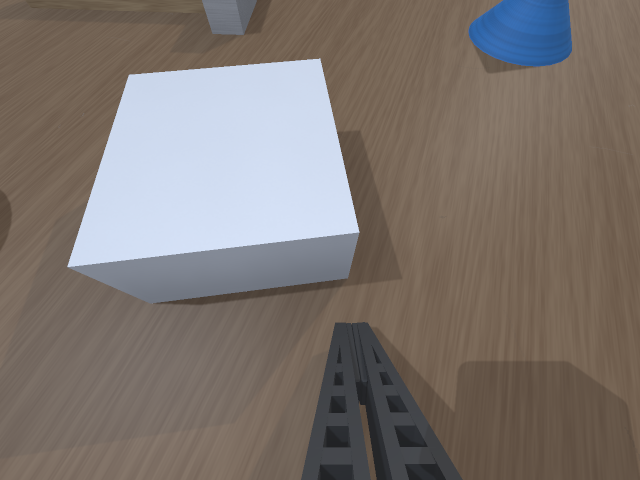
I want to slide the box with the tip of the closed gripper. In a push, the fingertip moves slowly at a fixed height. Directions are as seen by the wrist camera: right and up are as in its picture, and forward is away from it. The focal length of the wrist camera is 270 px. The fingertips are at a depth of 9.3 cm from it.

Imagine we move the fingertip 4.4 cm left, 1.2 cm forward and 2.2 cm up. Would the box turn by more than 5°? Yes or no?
Yes

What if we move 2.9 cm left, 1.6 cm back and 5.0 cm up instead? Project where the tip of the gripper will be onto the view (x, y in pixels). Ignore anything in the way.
(257, 179)

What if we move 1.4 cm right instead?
(390, 333)
